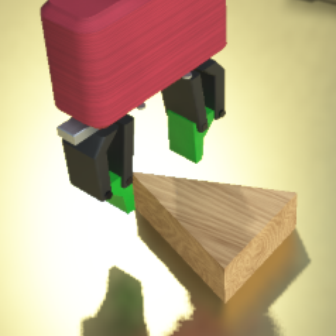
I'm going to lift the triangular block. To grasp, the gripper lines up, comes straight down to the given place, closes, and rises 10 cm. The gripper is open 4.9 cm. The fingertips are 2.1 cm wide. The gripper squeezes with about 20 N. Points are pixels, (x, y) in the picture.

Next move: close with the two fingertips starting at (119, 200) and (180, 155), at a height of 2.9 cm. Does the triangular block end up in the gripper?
No
